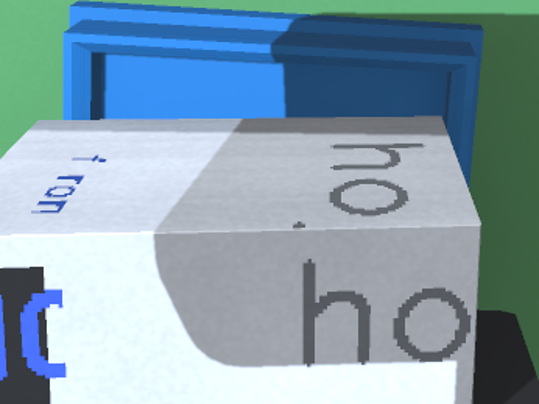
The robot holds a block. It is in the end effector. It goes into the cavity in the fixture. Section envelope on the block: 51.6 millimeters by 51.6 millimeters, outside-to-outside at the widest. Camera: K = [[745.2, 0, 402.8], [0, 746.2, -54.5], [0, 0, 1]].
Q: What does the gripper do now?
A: Swing the block's back end 3.0° to the left, pivoting on its leading end. Twist it 2.5° clockwise, as seen from its back end. Move the block 1.2 mm toward the viewer. Then slide it straight in.
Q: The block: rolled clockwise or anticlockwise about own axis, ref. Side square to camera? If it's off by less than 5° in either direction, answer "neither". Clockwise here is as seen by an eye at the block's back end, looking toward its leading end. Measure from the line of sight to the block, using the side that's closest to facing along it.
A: Anticlockwise
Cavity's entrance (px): [264, 234]
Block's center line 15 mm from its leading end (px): [231, 379]
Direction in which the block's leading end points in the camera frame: [-0.09, -0.16, 0.98]
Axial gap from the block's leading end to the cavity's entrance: 13.9 mm
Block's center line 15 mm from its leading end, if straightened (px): [224, 379]
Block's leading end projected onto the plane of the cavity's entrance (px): [261, 241]
